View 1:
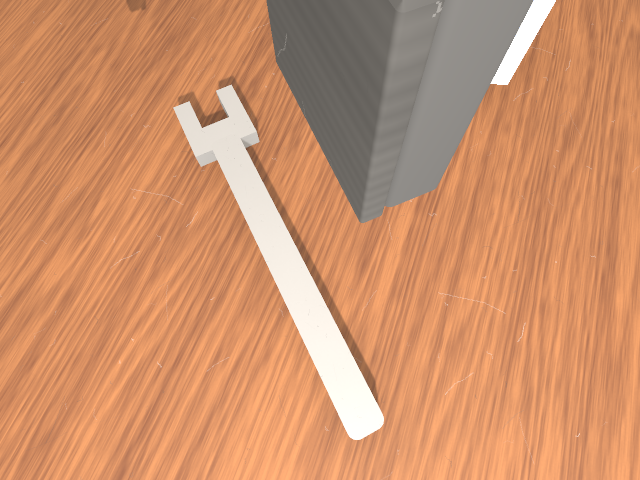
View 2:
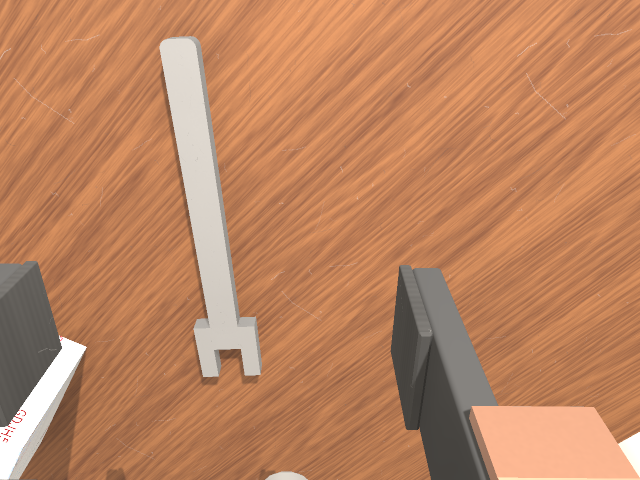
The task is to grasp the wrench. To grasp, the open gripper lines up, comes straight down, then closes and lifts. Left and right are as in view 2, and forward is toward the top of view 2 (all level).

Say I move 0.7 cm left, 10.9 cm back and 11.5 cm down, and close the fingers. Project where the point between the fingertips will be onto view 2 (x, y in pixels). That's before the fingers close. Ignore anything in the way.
(266, 351)

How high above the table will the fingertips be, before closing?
1.4 cm

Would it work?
No

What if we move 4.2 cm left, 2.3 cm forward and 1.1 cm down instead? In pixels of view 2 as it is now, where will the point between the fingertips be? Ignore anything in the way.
(25, 189)

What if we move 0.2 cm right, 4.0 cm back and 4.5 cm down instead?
(264, 327)

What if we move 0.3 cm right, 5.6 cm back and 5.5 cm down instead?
(271, 345)
